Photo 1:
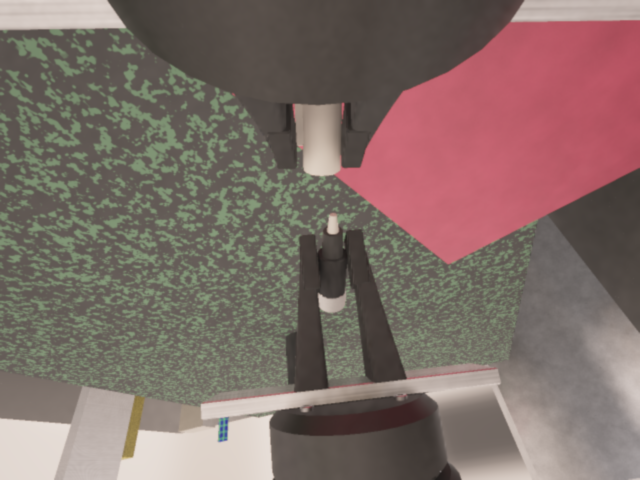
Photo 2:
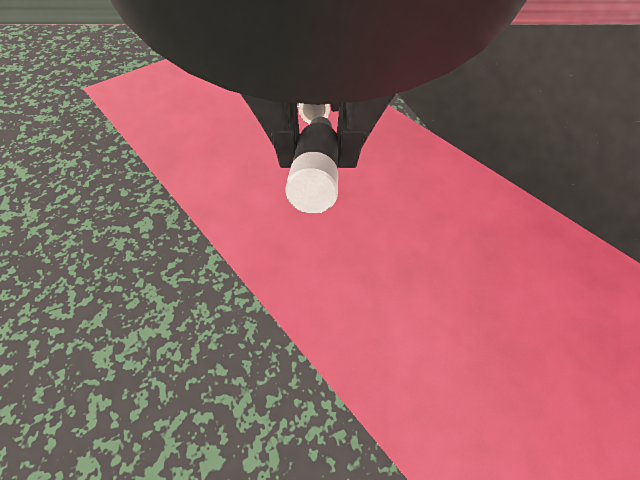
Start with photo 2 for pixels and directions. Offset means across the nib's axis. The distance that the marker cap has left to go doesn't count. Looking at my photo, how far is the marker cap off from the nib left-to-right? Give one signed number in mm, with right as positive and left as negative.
-4.0 mm
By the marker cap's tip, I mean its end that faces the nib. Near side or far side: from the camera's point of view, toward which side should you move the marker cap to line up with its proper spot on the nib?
Near side
